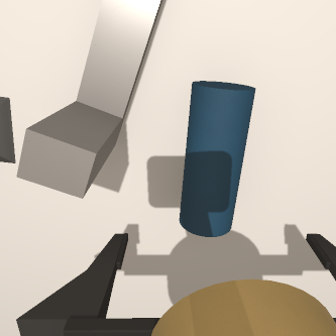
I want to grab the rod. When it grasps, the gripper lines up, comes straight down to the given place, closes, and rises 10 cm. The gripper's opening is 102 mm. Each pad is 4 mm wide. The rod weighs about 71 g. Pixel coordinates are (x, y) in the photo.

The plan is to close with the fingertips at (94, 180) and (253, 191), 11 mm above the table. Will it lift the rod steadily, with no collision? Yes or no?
Yes
